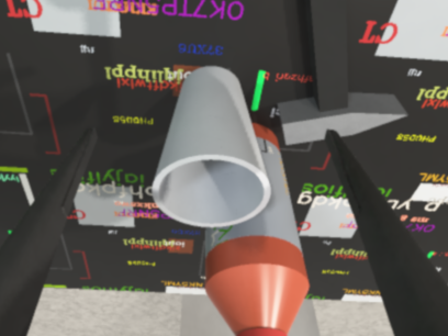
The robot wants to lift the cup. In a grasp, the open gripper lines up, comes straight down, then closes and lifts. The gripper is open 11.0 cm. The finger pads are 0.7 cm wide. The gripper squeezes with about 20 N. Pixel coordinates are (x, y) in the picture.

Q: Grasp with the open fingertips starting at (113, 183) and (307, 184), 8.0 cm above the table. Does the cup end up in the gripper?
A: Yes
